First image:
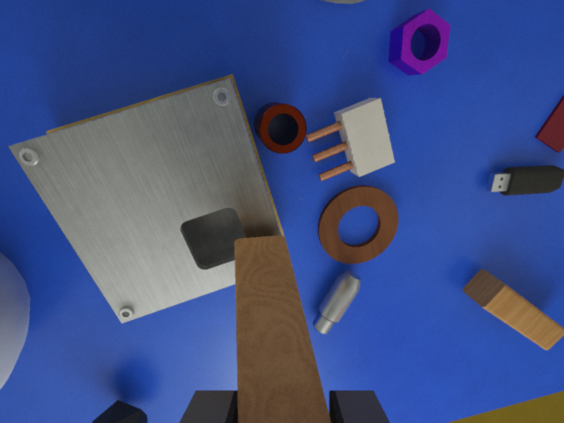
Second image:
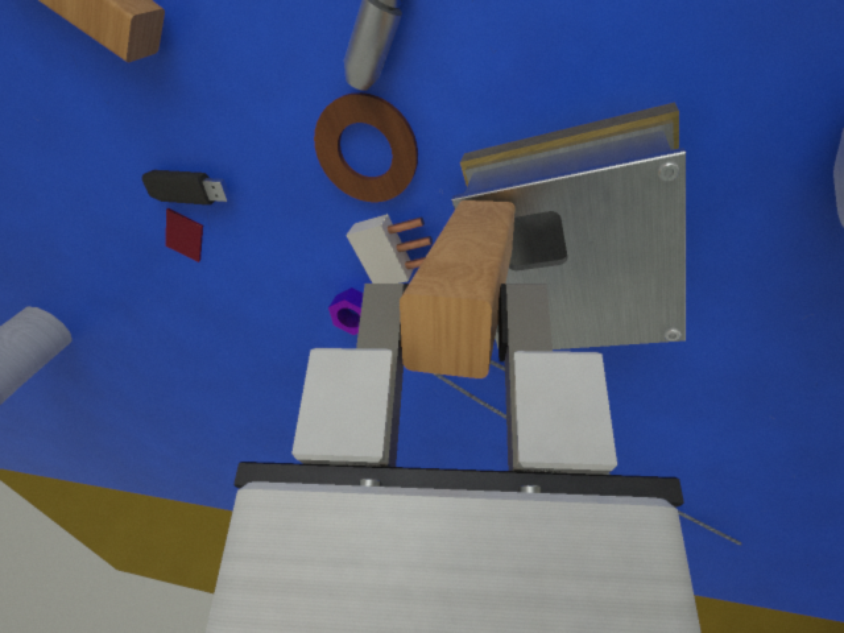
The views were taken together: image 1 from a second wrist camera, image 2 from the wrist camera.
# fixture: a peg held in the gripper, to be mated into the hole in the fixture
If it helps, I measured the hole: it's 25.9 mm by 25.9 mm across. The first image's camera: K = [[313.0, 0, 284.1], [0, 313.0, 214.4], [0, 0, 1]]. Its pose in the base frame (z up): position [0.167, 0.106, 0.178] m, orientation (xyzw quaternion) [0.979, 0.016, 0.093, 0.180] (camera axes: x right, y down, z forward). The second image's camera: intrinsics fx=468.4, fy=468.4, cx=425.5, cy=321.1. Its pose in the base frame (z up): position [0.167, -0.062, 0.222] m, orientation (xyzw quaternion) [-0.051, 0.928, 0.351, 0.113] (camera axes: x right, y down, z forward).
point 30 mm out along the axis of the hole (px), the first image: (214, 274)
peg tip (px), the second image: (485, 228)
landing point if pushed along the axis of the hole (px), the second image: (487, 222)
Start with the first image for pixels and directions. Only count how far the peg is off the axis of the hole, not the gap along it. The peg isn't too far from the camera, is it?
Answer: Yes, it is.
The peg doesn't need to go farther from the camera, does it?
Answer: No, it doesn't.
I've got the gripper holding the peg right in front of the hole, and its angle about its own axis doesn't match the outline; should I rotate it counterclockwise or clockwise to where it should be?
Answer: Rotate it 15° counterclockwise.
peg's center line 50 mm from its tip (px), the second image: (467, 277)
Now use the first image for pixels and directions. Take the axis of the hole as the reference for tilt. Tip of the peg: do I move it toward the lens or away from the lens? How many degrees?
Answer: Away from the lens, 11°
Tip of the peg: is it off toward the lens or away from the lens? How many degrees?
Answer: Toward the lens, 11°
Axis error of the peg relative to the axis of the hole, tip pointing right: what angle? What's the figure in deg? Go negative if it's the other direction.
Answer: 2
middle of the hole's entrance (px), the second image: (532, 242)
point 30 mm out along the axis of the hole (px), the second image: (526, 283)
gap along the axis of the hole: 5.4 mm
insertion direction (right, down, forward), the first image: [-0.18, -0.36, 0.92]
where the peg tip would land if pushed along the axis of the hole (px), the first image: (259, 251)
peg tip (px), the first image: (260, 256)
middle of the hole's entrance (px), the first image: (216, 239)
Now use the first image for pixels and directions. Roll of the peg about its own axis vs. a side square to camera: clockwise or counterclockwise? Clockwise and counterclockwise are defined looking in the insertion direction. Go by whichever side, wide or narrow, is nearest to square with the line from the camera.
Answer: clockwise
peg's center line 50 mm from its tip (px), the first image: (273, 356)
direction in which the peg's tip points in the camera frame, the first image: [-0.15, -0.54, 0.83]
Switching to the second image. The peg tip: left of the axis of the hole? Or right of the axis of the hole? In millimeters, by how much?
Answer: left, 20.4 mm
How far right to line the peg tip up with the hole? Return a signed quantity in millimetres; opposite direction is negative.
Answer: 20.4
